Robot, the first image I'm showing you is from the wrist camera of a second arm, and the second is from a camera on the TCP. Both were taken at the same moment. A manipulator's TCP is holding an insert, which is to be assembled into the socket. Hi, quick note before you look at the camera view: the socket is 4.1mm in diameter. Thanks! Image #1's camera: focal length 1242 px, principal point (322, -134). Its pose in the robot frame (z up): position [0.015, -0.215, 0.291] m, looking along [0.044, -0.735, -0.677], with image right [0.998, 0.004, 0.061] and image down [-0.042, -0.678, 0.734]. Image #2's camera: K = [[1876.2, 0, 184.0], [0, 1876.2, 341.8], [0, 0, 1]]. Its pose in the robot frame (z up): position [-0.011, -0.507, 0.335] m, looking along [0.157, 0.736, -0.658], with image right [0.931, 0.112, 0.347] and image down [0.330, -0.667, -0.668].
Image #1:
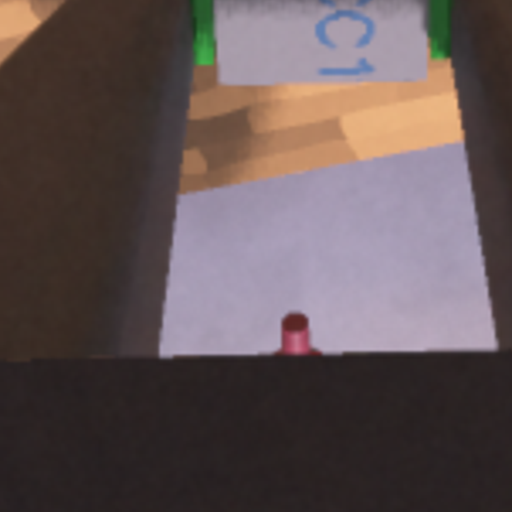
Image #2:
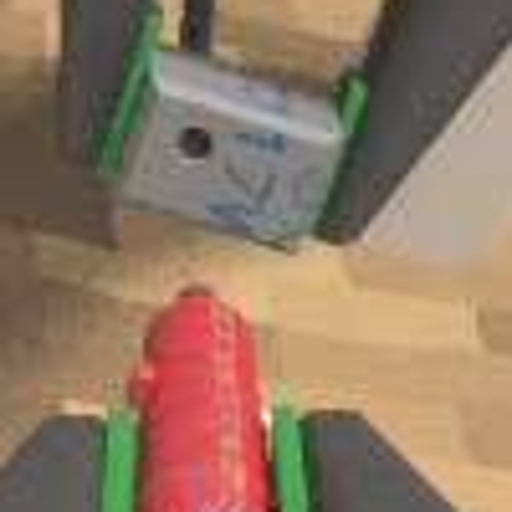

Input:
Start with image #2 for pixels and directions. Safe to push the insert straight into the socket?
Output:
Yes. It's lined up and straight, so slide it straight in.
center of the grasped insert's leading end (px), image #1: (295, 322)
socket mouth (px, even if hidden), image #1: (285, 58)
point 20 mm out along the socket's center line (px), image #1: (290, 188)
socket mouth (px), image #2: (195, 145)
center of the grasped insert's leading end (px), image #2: (198, 301)
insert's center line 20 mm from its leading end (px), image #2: (200, 399)
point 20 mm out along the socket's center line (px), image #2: (196, 209)
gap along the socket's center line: 43.6 mm
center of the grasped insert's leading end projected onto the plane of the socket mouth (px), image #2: (194, 145)
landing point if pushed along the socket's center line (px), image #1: (285, 58)
